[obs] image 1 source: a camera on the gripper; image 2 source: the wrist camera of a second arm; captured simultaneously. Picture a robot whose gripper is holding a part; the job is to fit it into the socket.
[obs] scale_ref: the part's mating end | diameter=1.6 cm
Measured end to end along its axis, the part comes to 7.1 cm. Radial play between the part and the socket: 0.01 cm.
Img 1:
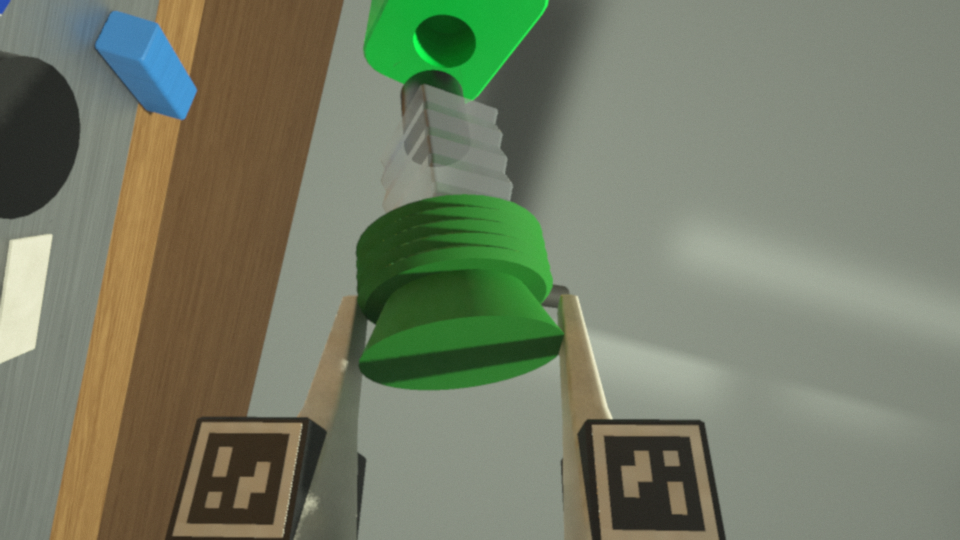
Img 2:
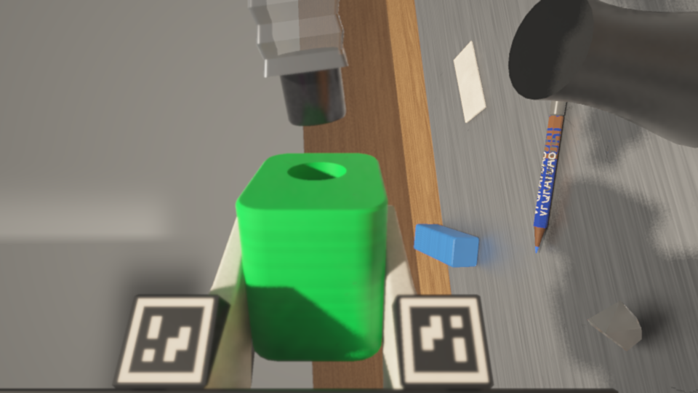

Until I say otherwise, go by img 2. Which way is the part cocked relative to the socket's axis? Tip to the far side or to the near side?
Far side
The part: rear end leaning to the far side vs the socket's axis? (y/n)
No
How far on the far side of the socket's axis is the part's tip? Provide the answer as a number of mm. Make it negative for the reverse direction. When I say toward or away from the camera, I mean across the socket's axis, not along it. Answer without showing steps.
6
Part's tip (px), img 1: [431, 94]
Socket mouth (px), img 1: [444, 42]
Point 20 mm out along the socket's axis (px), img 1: [441, 98]
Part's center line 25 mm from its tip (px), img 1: [441, 170]
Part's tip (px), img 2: [317, 117]
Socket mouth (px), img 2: [316, 170]
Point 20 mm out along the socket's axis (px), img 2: [314, 96]
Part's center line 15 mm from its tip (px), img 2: [308, 61]
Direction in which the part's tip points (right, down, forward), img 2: [0.12, 0.89, 0.44]
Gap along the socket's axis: 13 mm
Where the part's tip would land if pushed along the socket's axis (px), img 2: [319, 164]
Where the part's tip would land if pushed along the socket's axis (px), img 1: [434, 57]
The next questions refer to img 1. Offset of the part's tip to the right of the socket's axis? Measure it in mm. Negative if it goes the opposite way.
-2
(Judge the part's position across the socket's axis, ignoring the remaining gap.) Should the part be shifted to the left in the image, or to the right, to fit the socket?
It should be shifted to the right.
